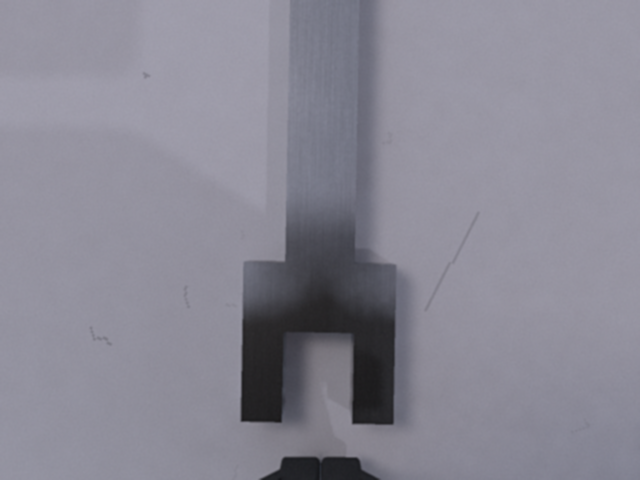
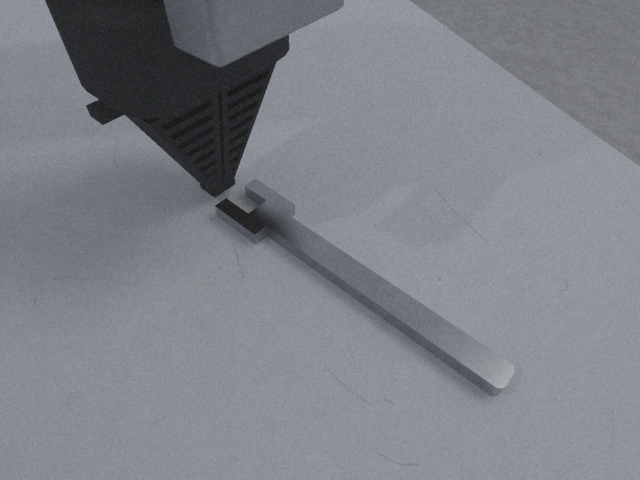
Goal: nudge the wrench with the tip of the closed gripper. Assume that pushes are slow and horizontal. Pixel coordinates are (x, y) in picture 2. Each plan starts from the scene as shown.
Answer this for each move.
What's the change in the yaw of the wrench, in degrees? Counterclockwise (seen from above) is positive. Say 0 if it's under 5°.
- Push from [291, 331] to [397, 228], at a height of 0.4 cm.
30
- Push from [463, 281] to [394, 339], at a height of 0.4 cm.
-19
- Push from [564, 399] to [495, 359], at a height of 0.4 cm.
0
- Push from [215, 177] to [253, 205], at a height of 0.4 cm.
0
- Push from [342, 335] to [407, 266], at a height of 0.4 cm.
28
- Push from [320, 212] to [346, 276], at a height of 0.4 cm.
0
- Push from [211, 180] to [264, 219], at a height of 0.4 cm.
0
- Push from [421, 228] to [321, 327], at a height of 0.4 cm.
-33
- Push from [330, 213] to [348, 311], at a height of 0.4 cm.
0
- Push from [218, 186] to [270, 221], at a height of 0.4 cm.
0
